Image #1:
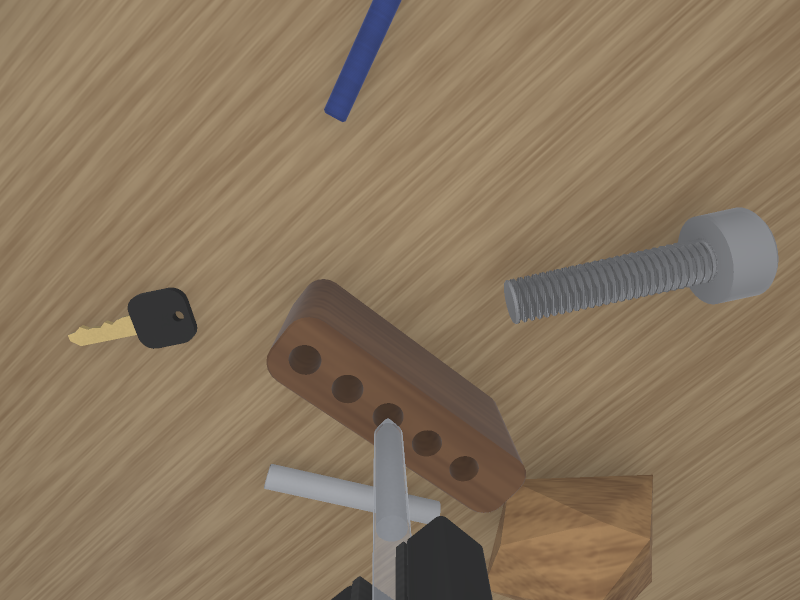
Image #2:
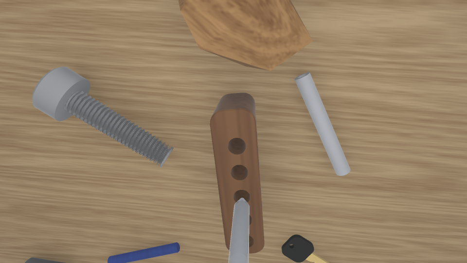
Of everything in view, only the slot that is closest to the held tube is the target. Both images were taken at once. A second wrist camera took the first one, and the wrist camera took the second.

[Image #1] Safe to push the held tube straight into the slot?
Yes. It's lined up and straight, so guide it straight in.
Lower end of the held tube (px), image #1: (387, 421)
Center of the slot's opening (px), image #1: (388, 416)
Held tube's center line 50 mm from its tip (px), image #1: (392, 552)
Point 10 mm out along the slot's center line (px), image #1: (388, 435)
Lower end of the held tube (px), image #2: (242, 199)
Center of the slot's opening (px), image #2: (241, 197)
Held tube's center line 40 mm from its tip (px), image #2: (239, 253)
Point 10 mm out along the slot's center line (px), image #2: (241, 207)
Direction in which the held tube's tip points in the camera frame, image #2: [0.06, -0.34, 0.94]
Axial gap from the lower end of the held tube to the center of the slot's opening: 2.2 mm
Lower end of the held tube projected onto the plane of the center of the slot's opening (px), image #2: (242, 197)
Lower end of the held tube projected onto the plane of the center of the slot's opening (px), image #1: (387, 417)
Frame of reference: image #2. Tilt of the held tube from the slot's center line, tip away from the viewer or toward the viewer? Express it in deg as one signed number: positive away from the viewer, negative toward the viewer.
0
